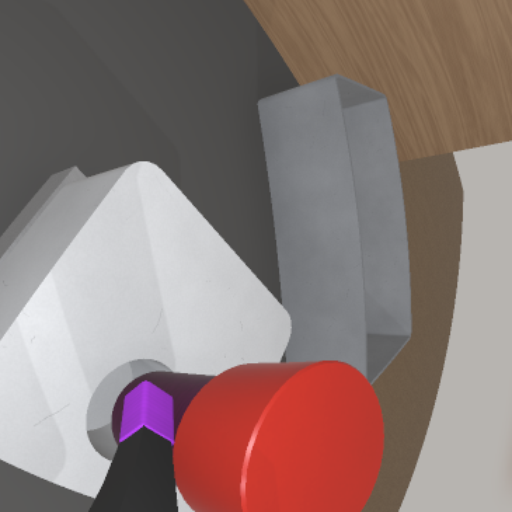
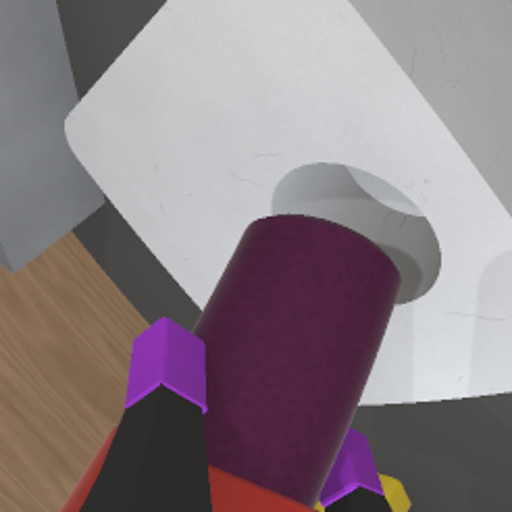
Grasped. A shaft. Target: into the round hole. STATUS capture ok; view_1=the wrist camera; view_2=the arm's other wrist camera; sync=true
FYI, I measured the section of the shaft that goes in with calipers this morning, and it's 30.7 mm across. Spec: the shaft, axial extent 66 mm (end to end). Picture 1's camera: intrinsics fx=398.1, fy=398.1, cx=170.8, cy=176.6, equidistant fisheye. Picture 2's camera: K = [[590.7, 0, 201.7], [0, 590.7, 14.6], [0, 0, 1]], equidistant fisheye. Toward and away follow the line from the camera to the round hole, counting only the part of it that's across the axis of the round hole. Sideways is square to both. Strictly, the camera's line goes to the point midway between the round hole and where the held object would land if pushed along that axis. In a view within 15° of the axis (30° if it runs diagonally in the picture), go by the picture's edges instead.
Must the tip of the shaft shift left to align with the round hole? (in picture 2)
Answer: No
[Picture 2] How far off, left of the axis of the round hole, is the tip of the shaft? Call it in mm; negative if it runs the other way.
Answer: +2.5
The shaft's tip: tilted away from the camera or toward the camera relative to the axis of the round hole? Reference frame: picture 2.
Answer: Toward
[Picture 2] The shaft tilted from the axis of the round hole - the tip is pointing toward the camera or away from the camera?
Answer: Toward
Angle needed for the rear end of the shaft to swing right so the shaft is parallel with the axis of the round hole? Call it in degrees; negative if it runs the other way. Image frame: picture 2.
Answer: -13
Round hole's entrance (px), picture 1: x=137, y=412
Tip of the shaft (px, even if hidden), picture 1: x=157, y=418
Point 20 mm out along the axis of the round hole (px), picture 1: x=179, y=434
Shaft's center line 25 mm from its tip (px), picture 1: x=201, y=432
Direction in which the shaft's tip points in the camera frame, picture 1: [-0.47, 0.37, 0.80]
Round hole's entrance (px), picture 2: x=351, y=240
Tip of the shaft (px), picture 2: x=323, y=256
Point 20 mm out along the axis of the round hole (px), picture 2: x=298, y=313
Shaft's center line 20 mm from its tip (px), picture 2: x=282, y=351
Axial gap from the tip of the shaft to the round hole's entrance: 6.7 mm
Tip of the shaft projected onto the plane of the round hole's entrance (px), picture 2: x=340, y=233
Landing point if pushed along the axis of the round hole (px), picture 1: x=144, y=411
